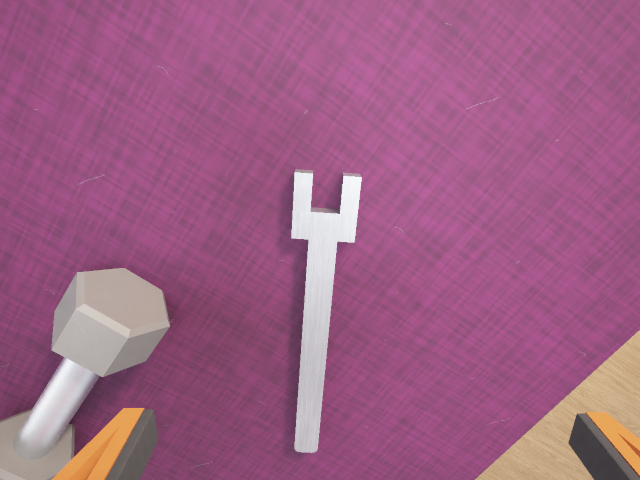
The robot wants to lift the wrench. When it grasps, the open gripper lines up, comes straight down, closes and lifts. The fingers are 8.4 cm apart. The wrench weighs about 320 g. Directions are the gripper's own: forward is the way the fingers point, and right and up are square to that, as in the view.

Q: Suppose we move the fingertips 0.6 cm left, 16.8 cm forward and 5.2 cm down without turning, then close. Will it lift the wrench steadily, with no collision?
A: Yes

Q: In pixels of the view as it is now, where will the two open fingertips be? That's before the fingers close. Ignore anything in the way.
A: (257, 284) and (389, 286)

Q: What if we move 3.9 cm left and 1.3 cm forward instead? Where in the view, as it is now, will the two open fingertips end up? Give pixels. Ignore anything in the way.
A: (6, 379) and (369, 383)

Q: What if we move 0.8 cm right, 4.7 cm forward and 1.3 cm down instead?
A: (240, 344) and (502, 347)

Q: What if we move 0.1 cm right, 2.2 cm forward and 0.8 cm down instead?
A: (196, 383) and (518, 386)
